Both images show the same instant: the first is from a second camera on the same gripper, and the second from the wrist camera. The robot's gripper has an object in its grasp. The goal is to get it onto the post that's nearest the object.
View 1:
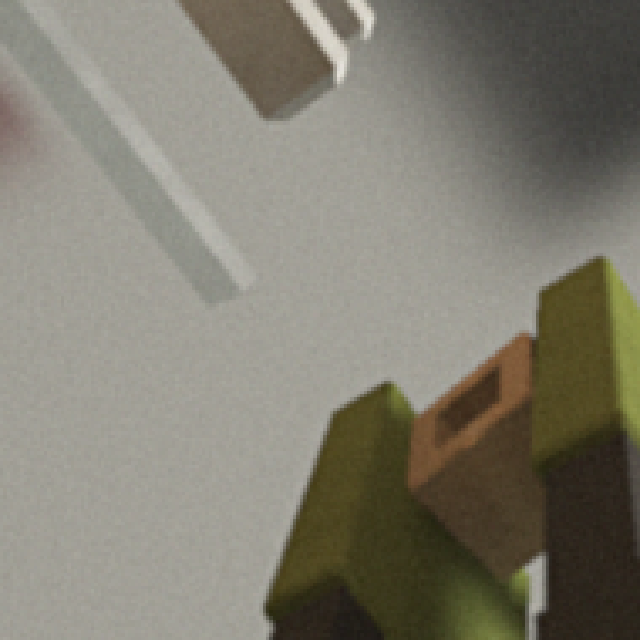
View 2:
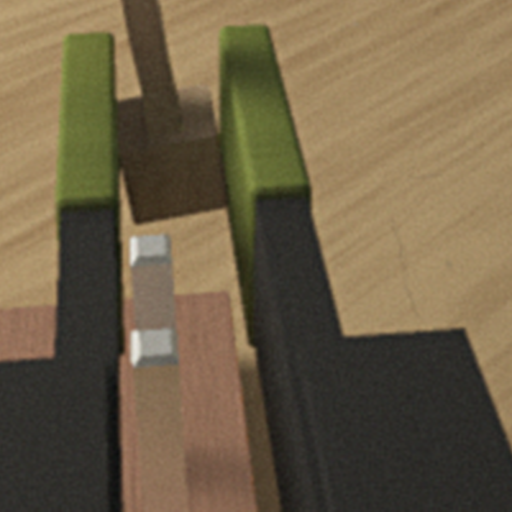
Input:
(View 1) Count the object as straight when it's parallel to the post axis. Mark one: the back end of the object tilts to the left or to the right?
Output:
right

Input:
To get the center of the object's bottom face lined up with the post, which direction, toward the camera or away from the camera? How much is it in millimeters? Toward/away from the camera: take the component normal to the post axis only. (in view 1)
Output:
toward, 1.6 mm
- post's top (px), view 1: (315, 97)
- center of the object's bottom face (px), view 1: (467, 407)
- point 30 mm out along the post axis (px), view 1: (530, 397)
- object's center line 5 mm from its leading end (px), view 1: (506, 446)
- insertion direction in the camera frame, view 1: [-0.58, -0.76, -0.29]
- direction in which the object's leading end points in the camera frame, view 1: [-0.68, -0.67, -0.31]
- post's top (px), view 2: (154, 342)
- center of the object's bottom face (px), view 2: (179, 188)
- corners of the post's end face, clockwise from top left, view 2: (138, 331), (169, 328), (171, 353), (139, 356)
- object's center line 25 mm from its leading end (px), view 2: (147, 33)
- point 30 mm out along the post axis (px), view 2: (143, 181)
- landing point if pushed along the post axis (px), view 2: (187, 337)
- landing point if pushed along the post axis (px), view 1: (265, 132)

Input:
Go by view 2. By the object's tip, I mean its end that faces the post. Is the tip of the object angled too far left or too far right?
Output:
Too far right
